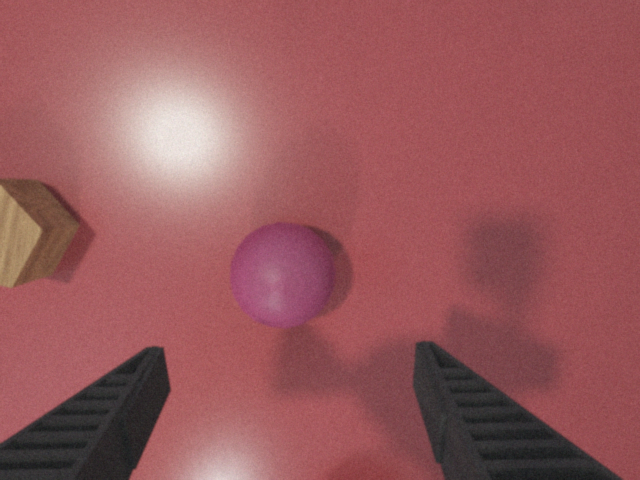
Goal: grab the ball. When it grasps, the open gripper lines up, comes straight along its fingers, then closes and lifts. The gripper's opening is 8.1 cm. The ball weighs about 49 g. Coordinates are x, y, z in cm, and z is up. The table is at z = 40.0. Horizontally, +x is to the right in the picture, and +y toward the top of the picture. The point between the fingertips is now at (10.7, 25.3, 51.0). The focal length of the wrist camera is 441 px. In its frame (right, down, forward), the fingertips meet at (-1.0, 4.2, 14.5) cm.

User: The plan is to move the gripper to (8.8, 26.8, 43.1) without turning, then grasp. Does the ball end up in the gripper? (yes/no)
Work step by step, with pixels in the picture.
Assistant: Open fingertips: (182, 276) and (343, 273)
Their height above the table: 3.1 cm
Way in: clear.
The fingers overlap it by 2.3 cm from their tips.
Width at the pads: 5.2 cm
Once gripped, the pads press on it about 10° from head-on.
Weight: about 49 g
Center of mass: (283, 274)
The pads can hold that.
Answer: yes

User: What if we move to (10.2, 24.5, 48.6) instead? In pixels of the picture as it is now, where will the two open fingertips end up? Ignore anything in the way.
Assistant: (179, 364) and (388, 360)

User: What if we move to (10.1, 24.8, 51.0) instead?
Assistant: (153, 384) and (398, 379)

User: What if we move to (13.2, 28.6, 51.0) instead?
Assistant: (243, 272) and (495, 267)
